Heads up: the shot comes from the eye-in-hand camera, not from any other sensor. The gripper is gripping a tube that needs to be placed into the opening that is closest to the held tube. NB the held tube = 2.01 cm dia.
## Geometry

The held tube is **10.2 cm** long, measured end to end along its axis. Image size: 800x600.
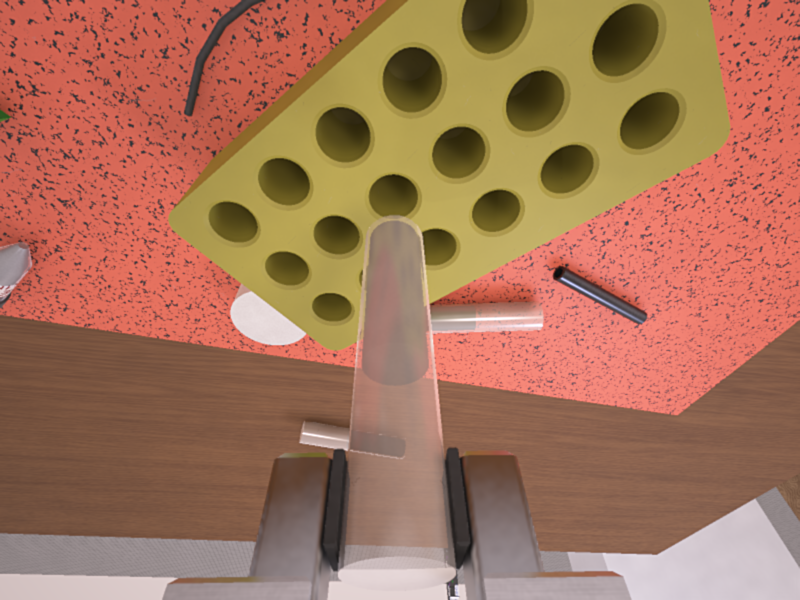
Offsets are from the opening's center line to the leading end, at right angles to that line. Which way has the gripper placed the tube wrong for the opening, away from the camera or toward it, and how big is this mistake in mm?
Toward the camera, 5.3 mm.

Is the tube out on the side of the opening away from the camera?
No

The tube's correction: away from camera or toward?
Away from the camera.
